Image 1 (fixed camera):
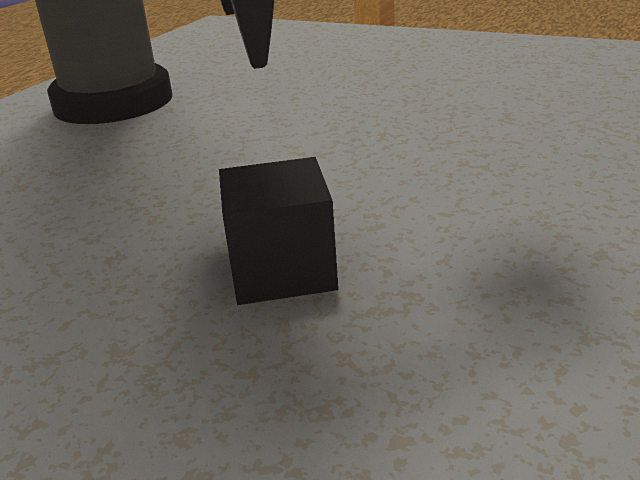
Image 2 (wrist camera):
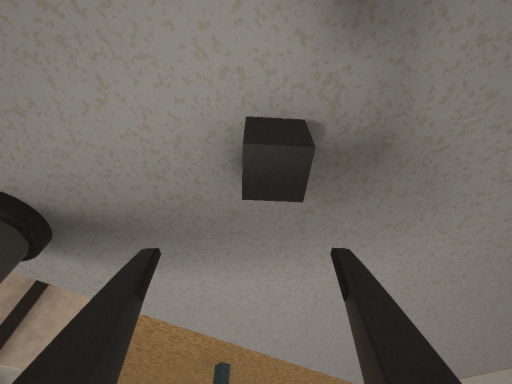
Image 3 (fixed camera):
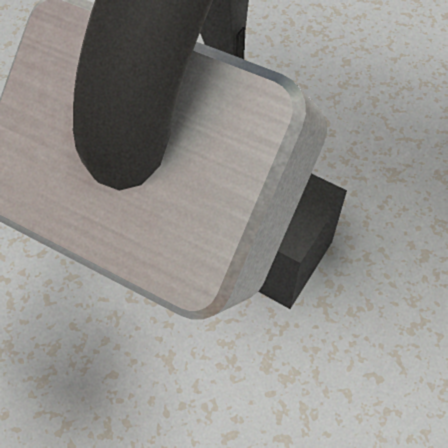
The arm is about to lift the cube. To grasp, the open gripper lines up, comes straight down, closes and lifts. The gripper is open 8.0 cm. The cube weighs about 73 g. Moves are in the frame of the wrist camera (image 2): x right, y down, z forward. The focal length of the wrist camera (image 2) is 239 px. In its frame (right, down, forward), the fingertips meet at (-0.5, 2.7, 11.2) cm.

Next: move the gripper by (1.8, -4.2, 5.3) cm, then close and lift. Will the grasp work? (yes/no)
yes
